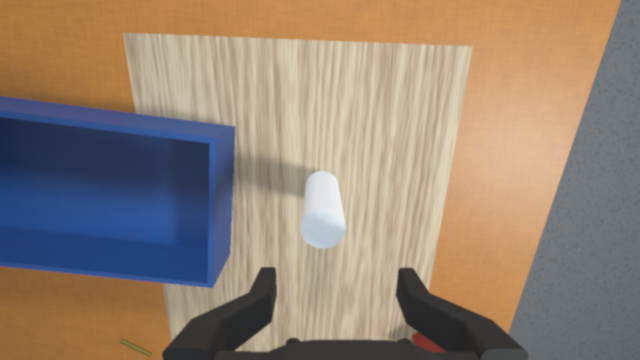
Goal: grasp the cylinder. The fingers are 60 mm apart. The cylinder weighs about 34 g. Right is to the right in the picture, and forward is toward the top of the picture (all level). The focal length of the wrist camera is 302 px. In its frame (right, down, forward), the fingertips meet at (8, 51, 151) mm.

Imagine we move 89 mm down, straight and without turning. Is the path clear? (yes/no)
no
